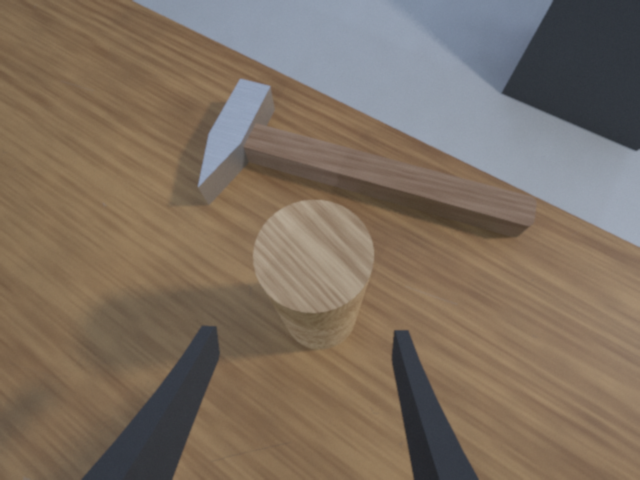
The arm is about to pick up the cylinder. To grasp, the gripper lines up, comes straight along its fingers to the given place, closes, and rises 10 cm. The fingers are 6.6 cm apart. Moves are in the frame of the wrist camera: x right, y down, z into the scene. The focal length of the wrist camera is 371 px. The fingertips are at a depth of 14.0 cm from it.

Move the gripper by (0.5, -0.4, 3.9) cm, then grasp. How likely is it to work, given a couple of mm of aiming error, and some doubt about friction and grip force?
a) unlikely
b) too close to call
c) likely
b

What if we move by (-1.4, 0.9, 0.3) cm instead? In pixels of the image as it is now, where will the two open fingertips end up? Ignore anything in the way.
(184, 359) and (354, 363)

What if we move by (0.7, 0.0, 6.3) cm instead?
(262, 309) and (382, 311)

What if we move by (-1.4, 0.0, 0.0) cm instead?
(180, 339) and (354, 343)

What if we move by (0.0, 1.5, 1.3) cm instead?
(227, 366) and (386, 370)

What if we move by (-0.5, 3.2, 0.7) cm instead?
(210, 413) and (376, 418)

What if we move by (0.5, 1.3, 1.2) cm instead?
(238, 363) and (398, 367)
